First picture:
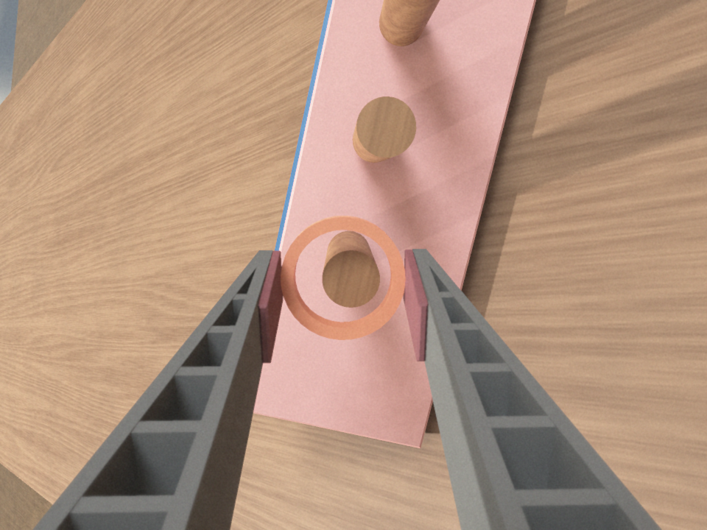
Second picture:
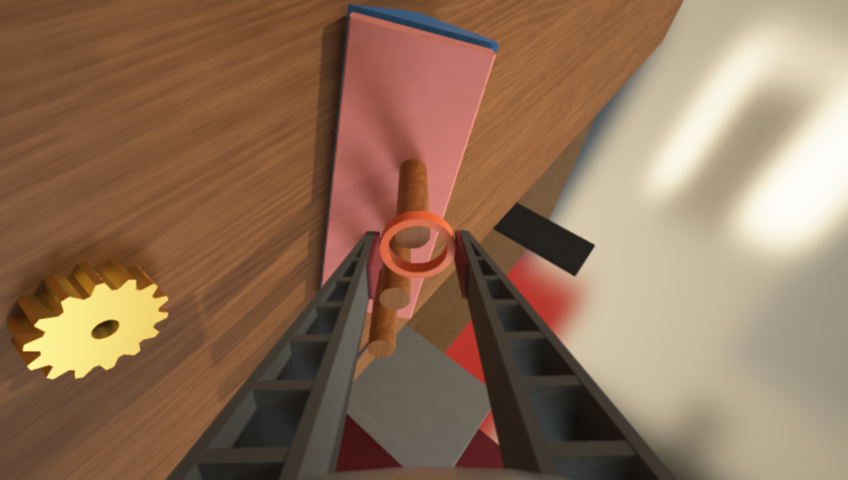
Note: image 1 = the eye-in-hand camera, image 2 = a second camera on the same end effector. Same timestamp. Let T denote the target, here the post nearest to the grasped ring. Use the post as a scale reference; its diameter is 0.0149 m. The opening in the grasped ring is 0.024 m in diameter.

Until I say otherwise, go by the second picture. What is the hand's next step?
It's lined up and straight, so push it straight on.
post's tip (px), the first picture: (351, 279)
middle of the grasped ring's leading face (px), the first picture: (343, 275)
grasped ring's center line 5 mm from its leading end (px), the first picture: (343, 278)
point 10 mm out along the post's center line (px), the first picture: (351, 285)
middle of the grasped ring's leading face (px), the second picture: (417, 241)
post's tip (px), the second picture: (412, 234)
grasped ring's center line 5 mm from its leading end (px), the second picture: (417, 248)
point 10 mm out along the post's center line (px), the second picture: (412, 249)
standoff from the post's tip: 2.6 mm
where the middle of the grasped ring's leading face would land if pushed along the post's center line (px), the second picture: (417, 237)
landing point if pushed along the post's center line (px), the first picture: (343, 273)
